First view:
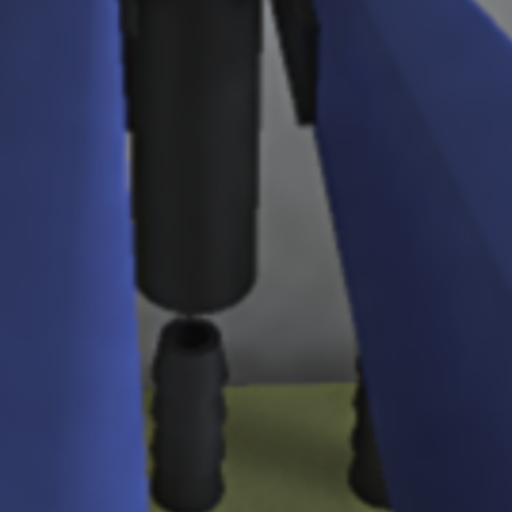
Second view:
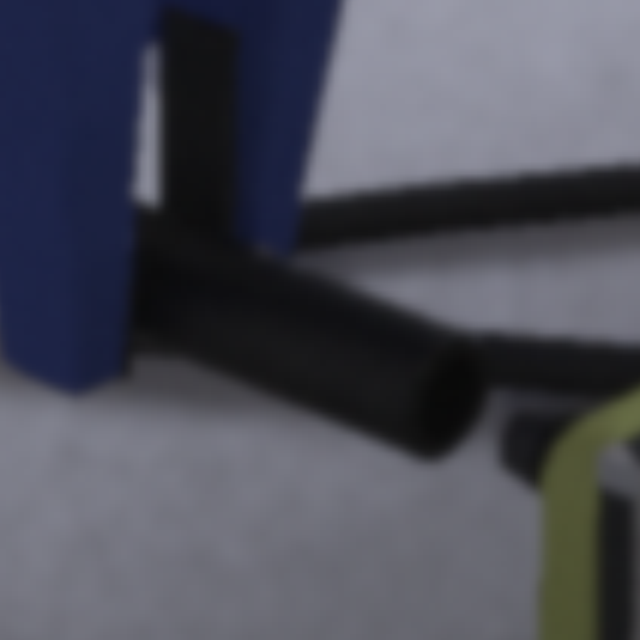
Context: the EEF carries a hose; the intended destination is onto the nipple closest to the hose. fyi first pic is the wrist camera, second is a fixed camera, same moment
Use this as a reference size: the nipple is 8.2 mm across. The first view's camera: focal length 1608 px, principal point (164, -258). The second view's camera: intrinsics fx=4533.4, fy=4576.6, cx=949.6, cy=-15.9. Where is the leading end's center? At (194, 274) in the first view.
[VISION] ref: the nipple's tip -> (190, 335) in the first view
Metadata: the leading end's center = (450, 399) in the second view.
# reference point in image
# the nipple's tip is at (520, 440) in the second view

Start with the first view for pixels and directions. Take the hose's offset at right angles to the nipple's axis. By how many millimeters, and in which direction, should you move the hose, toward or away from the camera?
1 mm away from the camera

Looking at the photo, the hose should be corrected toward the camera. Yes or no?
No

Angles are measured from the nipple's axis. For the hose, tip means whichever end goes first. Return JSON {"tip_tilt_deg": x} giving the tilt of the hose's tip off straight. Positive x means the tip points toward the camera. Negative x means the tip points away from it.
{"tip_tilt_deg": -2}

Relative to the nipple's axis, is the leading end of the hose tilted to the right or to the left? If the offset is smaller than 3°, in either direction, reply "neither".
neither

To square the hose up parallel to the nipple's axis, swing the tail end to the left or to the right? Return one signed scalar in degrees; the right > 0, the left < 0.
1

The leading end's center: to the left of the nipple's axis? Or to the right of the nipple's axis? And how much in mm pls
0 mm
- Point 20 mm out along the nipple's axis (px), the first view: (194, 170)
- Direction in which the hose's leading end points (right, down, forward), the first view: [0.00, 0.93, 0.36]
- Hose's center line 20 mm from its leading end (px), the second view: (288, 331)
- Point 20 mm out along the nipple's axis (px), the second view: (358, 377)
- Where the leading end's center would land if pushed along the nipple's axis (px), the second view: (521, 426)
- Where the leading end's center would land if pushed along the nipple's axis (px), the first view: (192, 344)

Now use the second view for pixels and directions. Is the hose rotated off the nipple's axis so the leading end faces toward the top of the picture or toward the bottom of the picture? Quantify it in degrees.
1° down

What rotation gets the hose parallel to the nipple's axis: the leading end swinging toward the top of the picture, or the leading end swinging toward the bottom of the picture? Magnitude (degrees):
1° up
